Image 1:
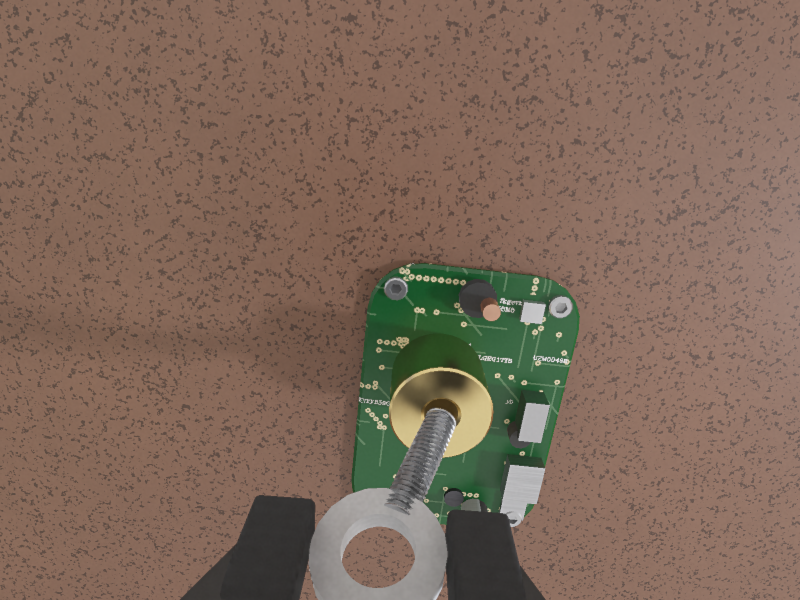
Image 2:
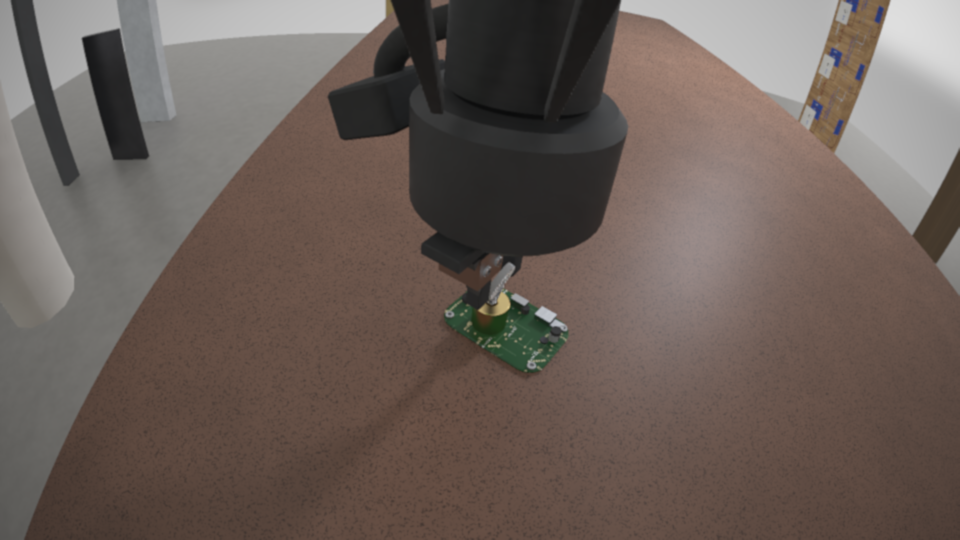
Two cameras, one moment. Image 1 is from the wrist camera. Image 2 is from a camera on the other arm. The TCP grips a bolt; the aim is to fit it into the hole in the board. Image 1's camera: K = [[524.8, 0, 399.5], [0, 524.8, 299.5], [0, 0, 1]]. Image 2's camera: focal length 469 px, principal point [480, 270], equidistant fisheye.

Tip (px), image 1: [441, 418]
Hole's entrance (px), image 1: [441, 415]
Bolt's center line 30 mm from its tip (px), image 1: [373, 566]
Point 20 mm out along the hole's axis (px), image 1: [447, 486]
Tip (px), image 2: [491, 299]
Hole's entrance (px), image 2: [491, 301]
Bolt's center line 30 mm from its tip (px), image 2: [500, 280]
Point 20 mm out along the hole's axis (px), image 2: [495, 273]
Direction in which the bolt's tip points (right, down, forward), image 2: [-0.11, 0.36, 0.93]
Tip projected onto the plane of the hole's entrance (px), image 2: [491, 301]
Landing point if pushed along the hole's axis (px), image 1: [441, 414]
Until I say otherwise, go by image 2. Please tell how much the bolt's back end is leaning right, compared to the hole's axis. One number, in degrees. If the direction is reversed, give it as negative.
5
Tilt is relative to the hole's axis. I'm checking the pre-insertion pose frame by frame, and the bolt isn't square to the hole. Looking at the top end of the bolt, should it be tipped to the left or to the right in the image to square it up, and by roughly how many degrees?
To the left, about 5°
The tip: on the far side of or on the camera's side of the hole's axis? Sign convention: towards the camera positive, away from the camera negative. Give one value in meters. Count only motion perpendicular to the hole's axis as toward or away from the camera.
-0.0001
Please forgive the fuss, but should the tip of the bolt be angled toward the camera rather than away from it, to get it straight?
Yes
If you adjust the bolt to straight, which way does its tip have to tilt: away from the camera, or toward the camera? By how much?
Toward the camera, 26 degrees
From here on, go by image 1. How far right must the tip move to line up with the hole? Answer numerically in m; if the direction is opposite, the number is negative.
0.0000
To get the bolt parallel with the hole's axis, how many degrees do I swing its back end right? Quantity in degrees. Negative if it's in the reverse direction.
23
